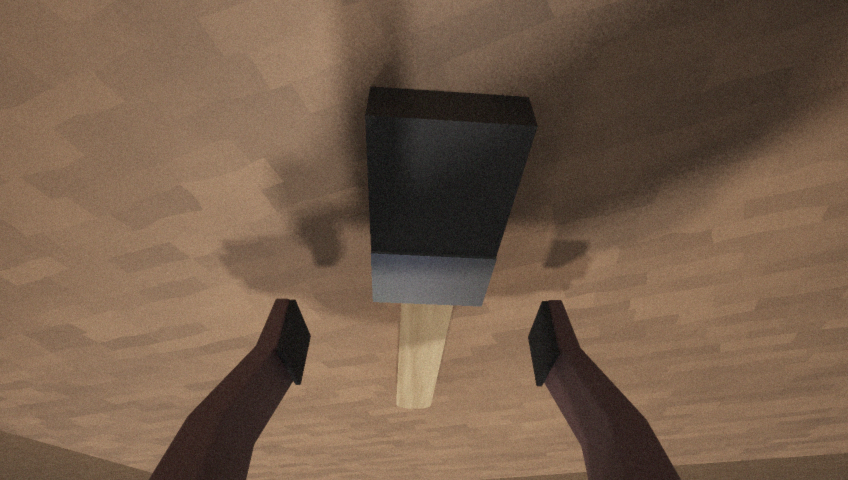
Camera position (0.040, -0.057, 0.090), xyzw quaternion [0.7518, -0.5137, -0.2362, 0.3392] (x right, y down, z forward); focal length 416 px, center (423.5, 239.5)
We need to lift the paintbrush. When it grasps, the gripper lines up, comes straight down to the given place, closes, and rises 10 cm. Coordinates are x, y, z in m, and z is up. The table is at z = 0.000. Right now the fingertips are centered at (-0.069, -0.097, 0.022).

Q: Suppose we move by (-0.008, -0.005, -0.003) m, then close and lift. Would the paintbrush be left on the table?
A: Yes.

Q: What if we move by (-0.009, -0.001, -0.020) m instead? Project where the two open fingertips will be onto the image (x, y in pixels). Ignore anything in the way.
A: (313, 280) and (513, 281)

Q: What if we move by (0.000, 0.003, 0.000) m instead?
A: (293, 316) and (525, 318)
